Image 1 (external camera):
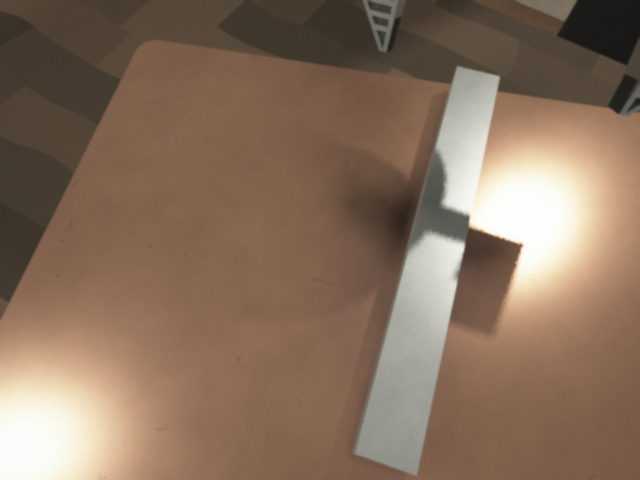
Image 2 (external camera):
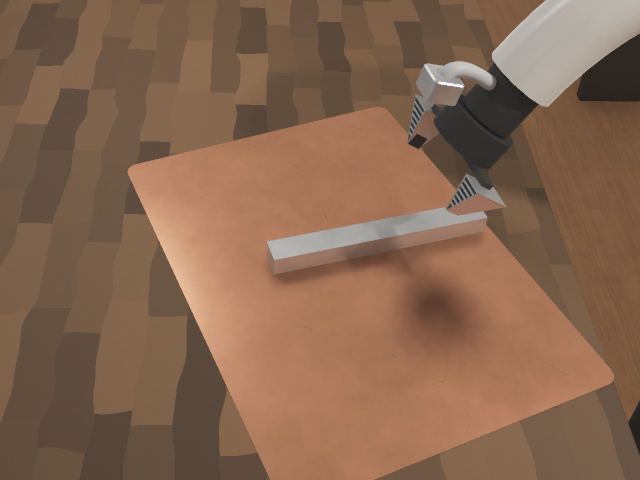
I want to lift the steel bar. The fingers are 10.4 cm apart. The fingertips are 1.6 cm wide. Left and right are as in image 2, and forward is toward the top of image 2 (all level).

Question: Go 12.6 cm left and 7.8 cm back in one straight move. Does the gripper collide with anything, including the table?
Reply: No.
